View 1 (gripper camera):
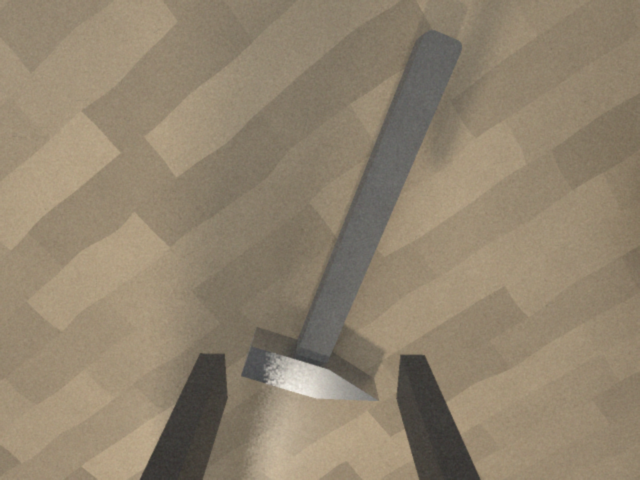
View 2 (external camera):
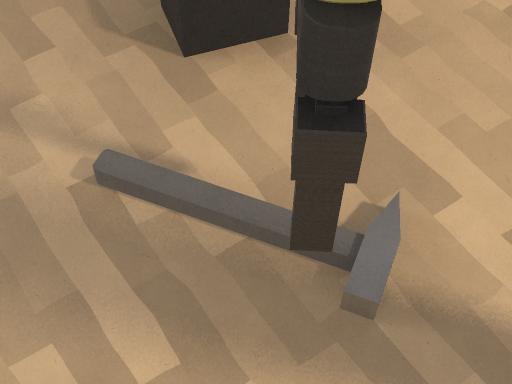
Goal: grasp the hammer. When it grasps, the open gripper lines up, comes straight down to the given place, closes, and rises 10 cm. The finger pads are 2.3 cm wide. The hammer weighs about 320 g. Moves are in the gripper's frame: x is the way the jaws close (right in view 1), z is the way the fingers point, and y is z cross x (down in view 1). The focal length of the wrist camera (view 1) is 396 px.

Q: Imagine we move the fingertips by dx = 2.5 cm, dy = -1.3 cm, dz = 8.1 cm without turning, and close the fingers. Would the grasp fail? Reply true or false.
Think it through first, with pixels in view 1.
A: Open fingertips: [293, 275] and [413, 276]
Their height above the table: 0.3 cm
Way in: clear.
The fingers overlap it by 1.4 cm from their tips.
Width at the pads: 3.1 cm
Once gripped, the pads press on it head-on.
Weight: about 320 g
Center of mass: [309, 349], 5.1 cm horizontally from the middle of where it's gripped
The pads can hold that.
Answer: false
